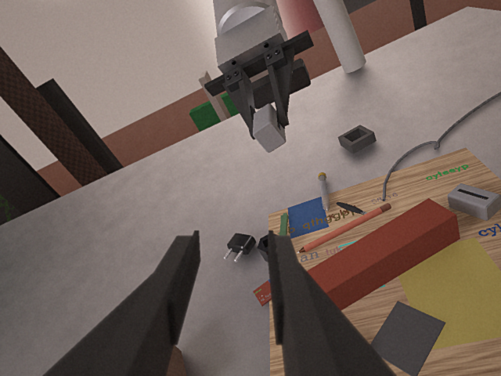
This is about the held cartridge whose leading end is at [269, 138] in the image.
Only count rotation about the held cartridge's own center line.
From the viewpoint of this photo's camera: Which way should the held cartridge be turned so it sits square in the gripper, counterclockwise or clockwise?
Clockwise
